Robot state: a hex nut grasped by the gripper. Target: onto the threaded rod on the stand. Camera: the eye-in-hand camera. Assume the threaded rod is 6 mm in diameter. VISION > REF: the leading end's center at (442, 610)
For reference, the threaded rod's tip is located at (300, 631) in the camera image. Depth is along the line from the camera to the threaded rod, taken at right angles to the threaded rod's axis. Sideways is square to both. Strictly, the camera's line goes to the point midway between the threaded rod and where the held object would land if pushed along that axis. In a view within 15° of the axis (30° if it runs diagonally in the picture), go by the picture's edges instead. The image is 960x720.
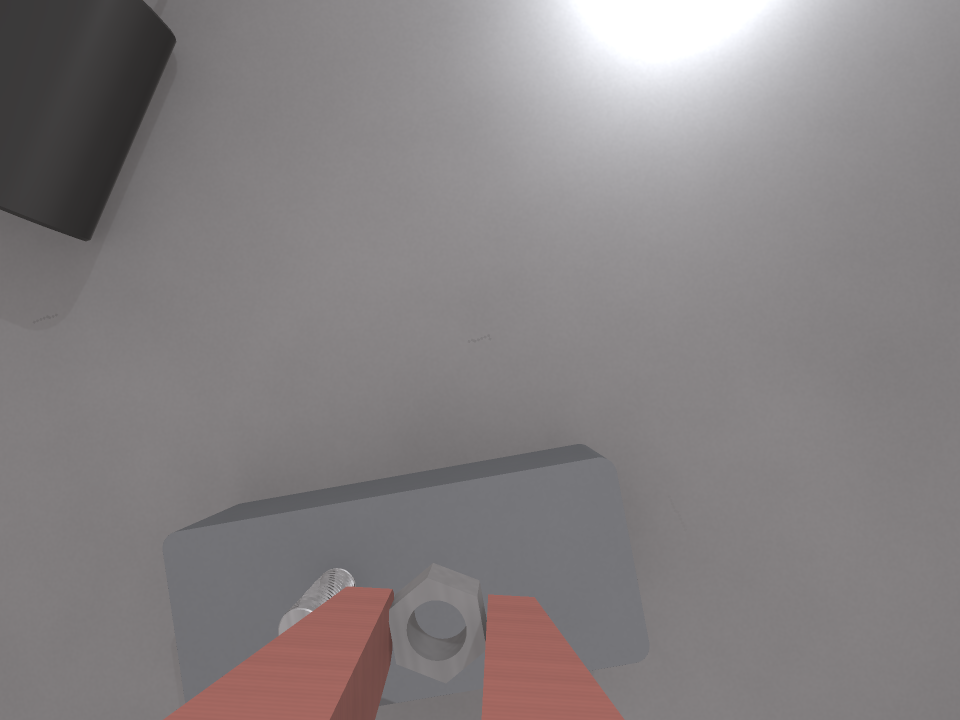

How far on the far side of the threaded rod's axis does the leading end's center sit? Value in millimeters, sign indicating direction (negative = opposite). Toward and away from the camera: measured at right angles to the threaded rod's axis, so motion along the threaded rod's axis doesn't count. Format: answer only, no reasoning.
-14
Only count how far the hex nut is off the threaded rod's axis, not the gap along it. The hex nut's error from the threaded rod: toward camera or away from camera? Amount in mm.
Toward camera, 14 mm.
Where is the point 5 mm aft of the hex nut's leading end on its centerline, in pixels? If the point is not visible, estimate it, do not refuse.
(436, 630)
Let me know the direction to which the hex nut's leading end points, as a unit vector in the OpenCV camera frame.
[0.05, 0.01, 1.00]
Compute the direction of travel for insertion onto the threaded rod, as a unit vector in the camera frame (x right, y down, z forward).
[0.03, 0.05, 1.00]
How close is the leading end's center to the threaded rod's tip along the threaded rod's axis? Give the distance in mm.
7 mm
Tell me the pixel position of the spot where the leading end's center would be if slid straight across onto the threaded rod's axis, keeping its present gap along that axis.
(279, 656)
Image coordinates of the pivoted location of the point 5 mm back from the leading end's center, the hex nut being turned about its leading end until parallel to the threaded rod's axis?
(437, 628)
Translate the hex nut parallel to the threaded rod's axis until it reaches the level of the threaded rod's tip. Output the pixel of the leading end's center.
(447, 589)
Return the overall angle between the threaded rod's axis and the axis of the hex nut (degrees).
3
